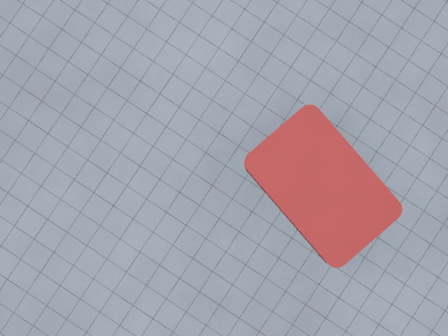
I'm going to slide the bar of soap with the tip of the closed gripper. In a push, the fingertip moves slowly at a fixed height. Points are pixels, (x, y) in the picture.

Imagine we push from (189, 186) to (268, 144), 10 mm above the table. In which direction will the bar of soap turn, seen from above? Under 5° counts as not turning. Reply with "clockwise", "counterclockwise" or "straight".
clockwise
